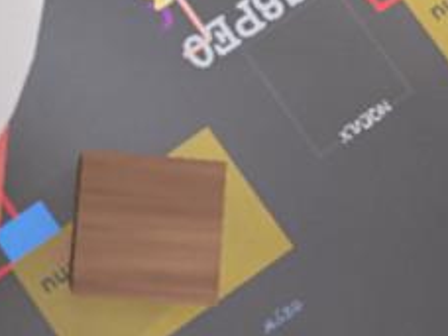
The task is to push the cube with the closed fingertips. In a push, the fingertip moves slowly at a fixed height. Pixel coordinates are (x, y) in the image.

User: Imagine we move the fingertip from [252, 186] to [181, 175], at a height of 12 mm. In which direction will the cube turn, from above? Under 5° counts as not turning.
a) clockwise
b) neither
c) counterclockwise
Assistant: c
